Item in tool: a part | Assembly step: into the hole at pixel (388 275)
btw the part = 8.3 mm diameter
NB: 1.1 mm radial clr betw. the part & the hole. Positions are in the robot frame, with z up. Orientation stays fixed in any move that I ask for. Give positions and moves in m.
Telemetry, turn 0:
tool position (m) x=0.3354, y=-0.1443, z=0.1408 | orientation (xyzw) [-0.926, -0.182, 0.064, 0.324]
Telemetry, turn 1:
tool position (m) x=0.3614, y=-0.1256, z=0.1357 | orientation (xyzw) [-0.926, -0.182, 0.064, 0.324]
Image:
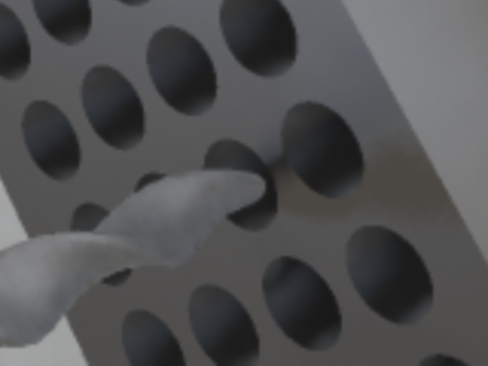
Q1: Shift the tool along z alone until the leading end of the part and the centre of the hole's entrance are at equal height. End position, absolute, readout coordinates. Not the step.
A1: x=0.3614, y=-0.1256, z=0.1326
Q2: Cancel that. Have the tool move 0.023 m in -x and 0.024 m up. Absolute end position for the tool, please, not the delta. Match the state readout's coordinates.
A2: x=0.3384, y=-0.1256, z=0.1597
